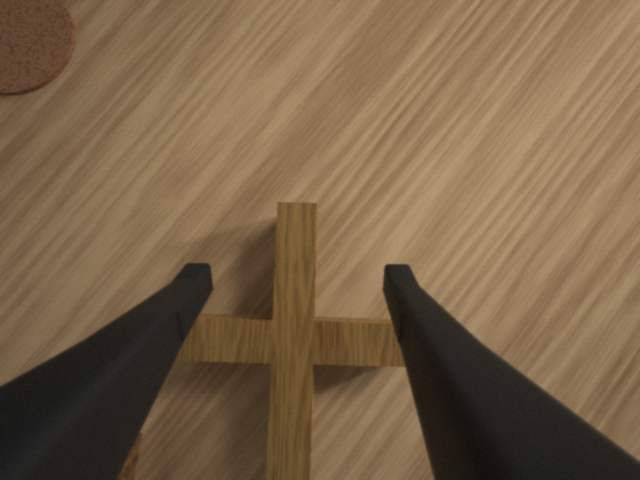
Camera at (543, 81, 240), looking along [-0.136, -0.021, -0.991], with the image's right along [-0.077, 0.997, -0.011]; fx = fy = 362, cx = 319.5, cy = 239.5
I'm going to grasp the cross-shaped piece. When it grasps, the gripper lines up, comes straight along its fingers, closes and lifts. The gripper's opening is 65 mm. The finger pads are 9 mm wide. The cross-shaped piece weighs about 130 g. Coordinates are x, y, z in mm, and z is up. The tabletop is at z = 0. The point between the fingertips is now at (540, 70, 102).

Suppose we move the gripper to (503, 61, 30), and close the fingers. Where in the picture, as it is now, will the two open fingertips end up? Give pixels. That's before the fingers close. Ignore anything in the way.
(240, 217) and (350, 218)

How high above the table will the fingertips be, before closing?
30 mm

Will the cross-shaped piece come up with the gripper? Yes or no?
Yes

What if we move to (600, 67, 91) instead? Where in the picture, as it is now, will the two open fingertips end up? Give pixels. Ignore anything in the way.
(194, 434) and (362, 436)
